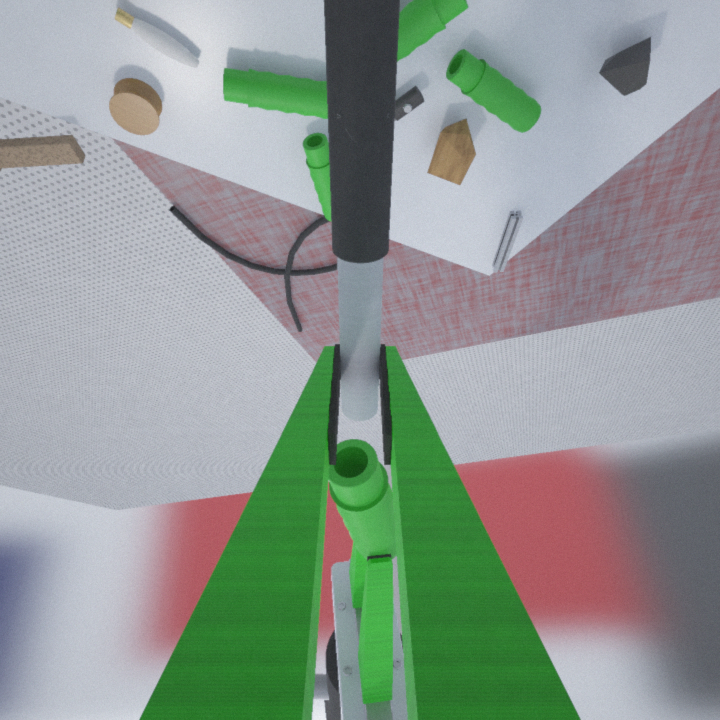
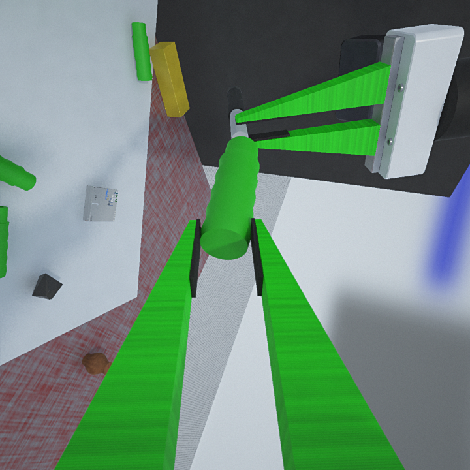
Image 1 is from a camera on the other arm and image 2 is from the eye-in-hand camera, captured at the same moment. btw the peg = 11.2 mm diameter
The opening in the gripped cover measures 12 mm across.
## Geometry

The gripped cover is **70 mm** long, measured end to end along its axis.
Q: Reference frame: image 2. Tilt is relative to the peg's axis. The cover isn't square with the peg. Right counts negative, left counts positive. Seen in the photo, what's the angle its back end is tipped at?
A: 10°
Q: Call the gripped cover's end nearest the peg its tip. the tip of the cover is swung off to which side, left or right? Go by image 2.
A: right
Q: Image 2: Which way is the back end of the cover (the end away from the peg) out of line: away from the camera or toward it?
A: Away from the camera
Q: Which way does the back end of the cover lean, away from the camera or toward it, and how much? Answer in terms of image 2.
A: Away from the camera, 10 degrees.
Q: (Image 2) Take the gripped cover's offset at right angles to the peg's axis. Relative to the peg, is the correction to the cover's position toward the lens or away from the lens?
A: Away from the lens
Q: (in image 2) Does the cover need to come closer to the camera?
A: No.
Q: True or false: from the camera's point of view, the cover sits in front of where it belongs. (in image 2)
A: True
